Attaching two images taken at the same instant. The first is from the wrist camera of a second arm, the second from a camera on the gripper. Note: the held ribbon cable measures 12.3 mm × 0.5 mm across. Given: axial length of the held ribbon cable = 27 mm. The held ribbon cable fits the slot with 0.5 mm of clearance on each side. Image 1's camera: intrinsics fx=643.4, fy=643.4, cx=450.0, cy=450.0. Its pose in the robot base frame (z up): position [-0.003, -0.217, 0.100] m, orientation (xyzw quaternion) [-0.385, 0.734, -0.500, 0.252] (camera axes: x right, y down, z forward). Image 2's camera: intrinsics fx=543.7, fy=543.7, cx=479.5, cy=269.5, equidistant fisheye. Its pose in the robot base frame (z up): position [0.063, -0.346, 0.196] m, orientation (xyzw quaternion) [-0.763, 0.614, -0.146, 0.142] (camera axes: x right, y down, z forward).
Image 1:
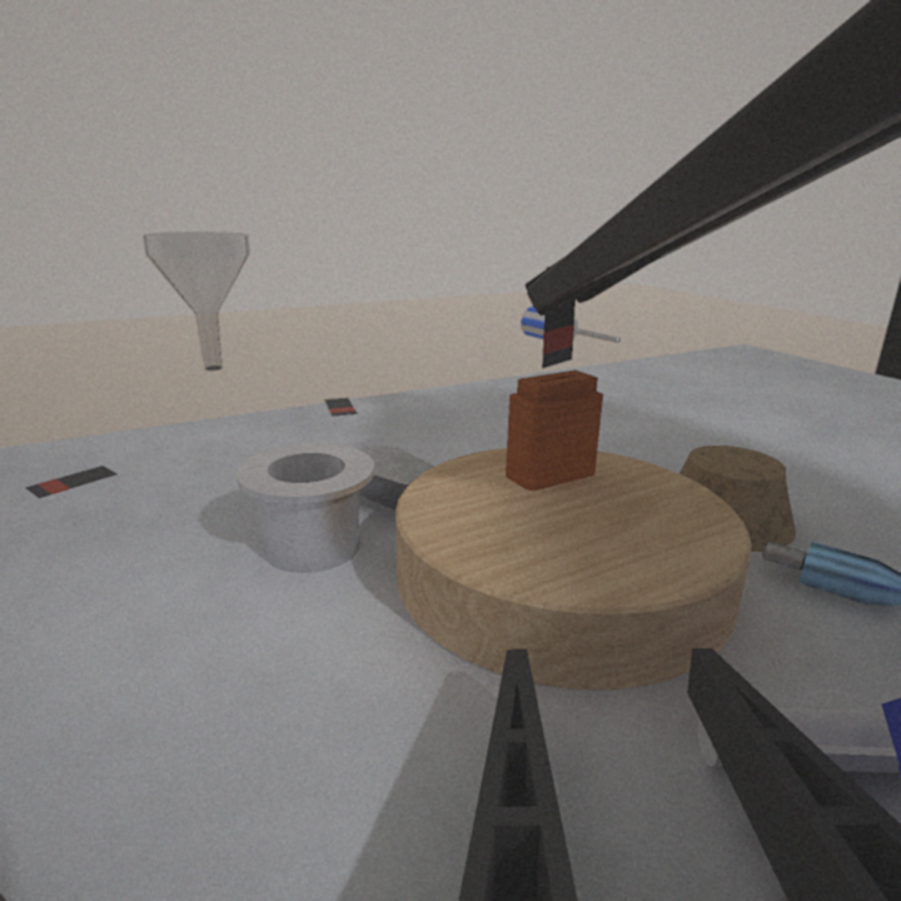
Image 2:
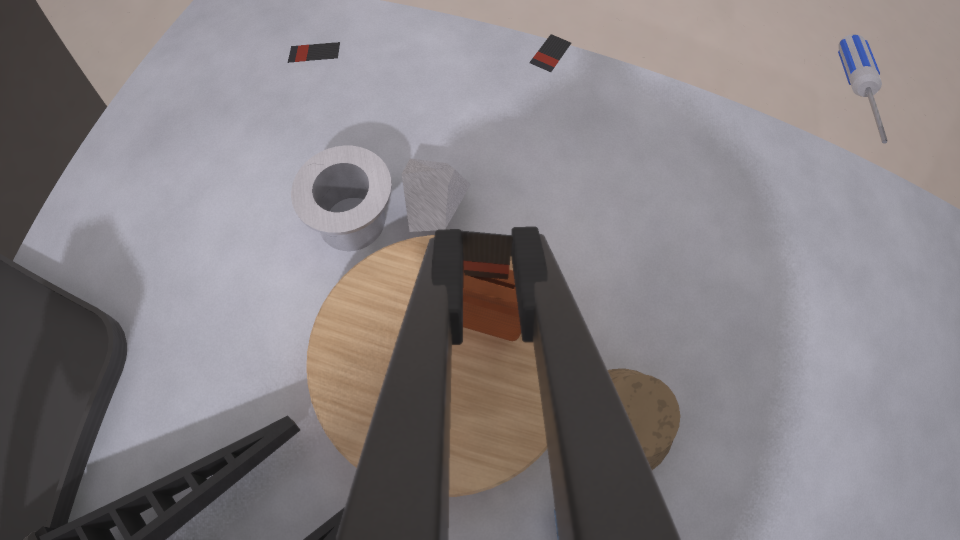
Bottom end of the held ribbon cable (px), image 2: (486,276)
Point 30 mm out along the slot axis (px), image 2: (501,232)
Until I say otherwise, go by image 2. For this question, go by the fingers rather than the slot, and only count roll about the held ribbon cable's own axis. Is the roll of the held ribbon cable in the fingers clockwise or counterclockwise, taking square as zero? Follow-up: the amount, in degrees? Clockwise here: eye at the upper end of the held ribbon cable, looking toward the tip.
Clockwise, 7.9 deg
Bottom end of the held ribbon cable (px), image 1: (557,363)
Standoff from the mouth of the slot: 4.5 mm
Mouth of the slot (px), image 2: (492,280)
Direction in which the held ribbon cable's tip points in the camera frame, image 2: [0.00, 0.39, 0.92]
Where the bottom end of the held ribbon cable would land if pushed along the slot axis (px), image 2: (485,282)
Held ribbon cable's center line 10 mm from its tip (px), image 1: (559,328)
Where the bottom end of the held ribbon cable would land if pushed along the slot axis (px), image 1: (556,379)
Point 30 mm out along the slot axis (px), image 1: (567,268)
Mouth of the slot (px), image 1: (558,377)
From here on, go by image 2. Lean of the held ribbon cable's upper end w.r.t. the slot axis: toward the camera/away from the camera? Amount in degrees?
Toward, 0.7 deg
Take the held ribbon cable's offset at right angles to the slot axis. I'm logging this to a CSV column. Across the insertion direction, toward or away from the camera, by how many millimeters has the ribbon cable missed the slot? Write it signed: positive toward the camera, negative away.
1.1
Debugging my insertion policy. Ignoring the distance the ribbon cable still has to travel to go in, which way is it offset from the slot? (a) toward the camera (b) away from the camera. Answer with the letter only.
a
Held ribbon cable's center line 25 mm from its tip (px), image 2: (487,236)
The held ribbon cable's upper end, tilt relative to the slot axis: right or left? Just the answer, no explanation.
Left
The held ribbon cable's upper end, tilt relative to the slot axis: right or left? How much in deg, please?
Left, 2.9 deg
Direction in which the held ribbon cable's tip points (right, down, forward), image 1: [0.02, 0.91, 0.41]
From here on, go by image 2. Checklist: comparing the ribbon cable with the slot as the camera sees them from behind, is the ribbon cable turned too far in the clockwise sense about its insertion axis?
No
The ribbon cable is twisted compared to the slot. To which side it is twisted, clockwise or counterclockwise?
Counterclockwise
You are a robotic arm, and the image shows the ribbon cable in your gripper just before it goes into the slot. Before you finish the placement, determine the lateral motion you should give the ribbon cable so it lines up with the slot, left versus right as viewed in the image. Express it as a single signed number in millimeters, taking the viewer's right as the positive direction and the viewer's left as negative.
+2.0 mm
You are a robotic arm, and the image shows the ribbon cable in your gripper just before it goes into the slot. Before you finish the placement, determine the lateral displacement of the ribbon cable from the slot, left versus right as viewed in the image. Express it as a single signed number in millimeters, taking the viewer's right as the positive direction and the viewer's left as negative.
-2.0 mm
